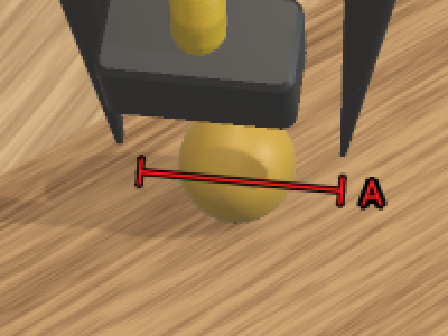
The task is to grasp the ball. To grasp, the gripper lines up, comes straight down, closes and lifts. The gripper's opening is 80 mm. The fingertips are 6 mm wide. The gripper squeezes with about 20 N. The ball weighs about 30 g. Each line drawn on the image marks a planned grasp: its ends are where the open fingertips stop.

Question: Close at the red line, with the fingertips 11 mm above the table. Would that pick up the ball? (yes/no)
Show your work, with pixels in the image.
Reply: Open fingertips: [140, 171] and [341, 190]
Way in: clear.
The fingers overlap it by 34 mm from their tips.
Width at the pads: 45 mm
Once gripped, the pads press on it head-on.
Weight: about 30 g
Center of mass: [237, 164], 2 mm horizontally from the middle of where it's gripped
The pads can hold that.
Answer: yes
